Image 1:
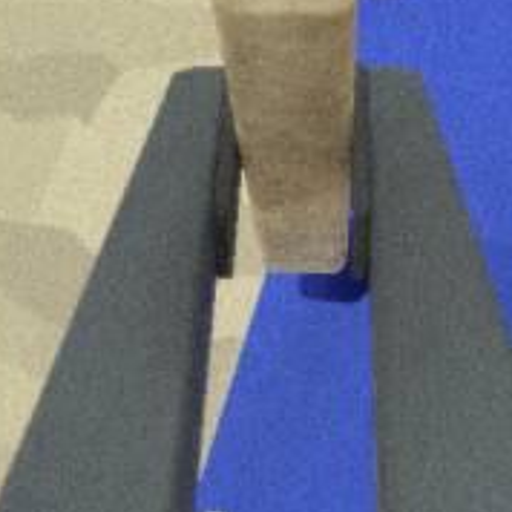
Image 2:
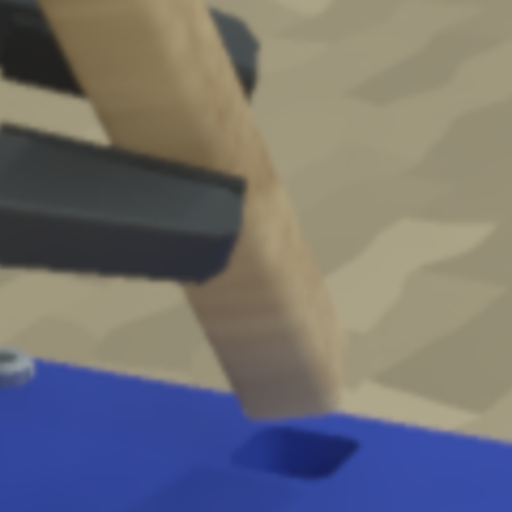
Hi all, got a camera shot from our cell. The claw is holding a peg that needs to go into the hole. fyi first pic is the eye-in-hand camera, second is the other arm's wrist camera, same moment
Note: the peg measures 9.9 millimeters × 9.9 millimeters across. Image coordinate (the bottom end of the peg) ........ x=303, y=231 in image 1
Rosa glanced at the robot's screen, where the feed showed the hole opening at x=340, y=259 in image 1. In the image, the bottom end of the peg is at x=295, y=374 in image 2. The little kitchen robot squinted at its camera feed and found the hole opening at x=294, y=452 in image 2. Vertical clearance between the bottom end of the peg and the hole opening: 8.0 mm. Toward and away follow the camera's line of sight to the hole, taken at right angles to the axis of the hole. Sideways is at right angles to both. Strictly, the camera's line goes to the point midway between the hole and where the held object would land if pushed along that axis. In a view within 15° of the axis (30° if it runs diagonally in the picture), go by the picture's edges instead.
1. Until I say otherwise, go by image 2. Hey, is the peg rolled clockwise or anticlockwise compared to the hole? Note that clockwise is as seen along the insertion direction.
anticlockwise
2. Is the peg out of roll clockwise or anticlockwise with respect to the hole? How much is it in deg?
15.2° anticlockwise
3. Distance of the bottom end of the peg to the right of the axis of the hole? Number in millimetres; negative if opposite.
0.1
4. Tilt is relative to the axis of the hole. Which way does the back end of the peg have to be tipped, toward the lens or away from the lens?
Away from the lens
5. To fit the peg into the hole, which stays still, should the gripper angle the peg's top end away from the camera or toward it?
Angle the top end 31.6 degrees away from the camera.
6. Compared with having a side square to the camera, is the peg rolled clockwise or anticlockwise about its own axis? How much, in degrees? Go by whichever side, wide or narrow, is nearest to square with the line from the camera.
24.6° clockwise
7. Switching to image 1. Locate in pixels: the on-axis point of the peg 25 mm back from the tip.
x=298, y=156
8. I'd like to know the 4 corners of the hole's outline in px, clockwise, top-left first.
x=317, y=217, x=389, y=220, x=365, y=304, x=292, y=298
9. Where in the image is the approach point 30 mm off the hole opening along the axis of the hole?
x=185, y=143
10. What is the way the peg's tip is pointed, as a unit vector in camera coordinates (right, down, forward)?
[0.03, 0.35, 0.94]
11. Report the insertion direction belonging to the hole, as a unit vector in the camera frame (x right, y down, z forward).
[0.57, 0.46, 0.69]
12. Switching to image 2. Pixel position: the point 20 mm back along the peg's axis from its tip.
x=234, y=243
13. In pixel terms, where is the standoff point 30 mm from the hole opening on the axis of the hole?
x=292, y=143
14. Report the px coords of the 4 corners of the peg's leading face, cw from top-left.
x=249, y=335, x=349, y=325, x=342, y=413, x=241, y=423
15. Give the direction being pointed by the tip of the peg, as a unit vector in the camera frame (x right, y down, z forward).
[0.25, 0.38, 0.89]
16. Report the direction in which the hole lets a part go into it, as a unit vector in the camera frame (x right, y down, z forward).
[-0.01, 0.82, 0.57]
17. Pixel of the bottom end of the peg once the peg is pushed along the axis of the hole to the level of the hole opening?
x=295, y=452
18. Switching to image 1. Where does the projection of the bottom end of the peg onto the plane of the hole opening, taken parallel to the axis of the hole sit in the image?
x=340, y=259
